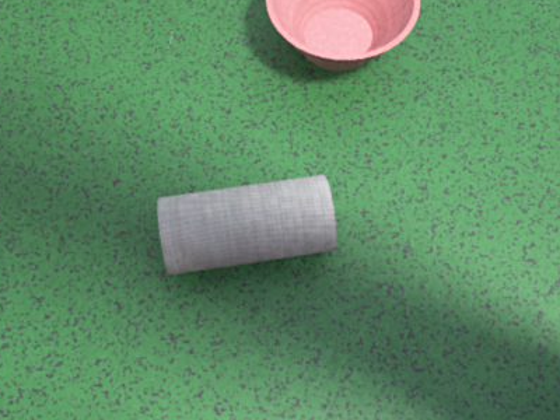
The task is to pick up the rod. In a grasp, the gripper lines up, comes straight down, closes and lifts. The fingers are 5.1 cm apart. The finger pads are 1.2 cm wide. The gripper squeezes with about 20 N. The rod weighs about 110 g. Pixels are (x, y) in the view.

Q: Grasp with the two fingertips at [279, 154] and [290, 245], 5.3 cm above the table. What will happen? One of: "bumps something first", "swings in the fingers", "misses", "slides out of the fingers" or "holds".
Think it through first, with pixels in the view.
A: Way in: clear.
Between the pads: nothing. They close 1.1 cm short of it.
Answer: misses
